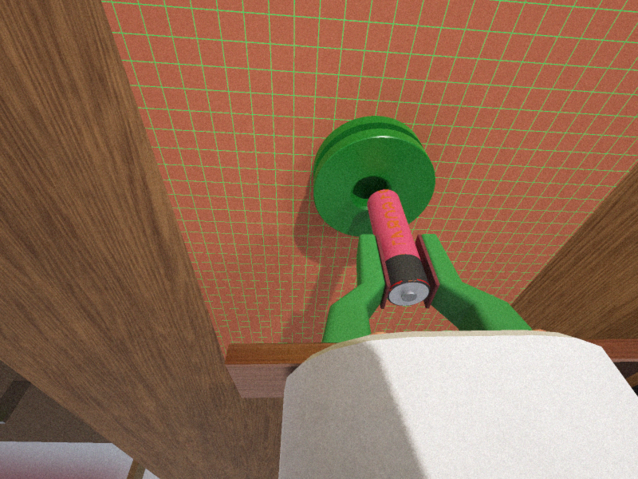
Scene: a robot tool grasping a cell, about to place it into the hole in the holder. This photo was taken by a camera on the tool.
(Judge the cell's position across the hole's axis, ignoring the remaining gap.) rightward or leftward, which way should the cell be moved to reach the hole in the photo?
leftward
